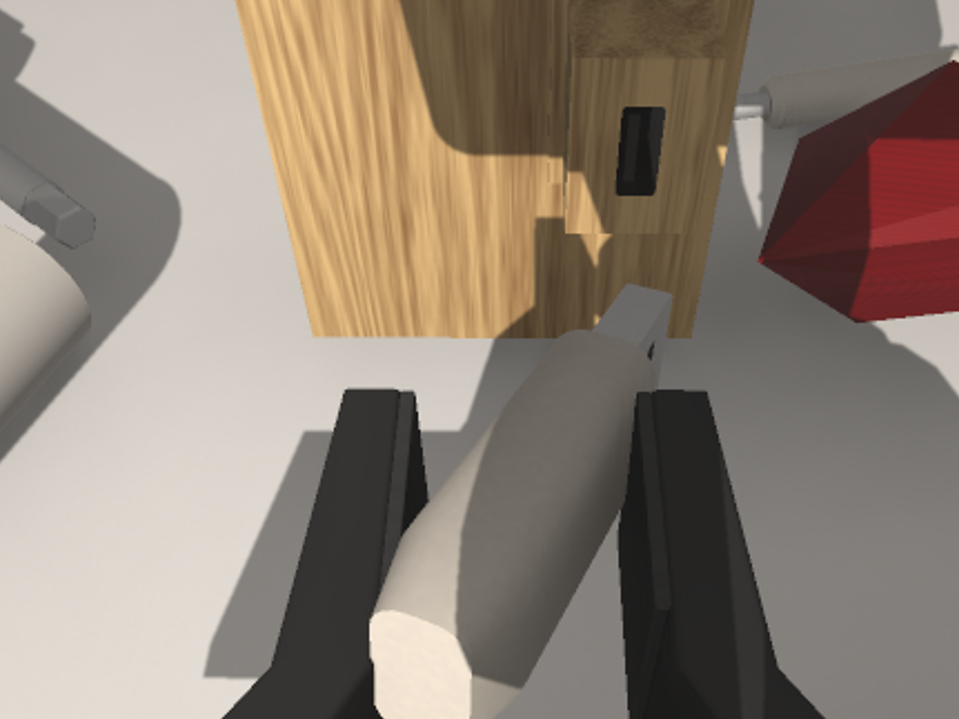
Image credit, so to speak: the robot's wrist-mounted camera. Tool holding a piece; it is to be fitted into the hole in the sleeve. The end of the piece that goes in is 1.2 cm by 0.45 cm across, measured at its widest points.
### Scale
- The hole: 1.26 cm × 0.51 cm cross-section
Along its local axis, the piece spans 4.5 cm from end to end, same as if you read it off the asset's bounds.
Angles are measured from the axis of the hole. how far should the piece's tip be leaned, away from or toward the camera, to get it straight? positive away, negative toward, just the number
-19°

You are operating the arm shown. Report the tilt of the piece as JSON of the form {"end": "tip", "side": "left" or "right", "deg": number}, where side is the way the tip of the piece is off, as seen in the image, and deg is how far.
{"end": "tip", "side": "right", "deg": 20}

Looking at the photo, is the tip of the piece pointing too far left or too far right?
It's pointing too far right.

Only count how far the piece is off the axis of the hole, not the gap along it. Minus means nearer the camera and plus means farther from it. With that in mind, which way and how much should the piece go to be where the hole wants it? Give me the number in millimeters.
+4.5 mm

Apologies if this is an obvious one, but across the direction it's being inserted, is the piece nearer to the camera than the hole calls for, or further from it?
nearer

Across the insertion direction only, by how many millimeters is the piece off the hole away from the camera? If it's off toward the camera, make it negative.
-4.5 mm

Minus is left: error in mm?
-1.8 mm

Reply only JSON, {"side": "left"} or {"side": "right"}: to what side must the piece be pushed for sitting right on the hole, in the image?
{"side": "right"}
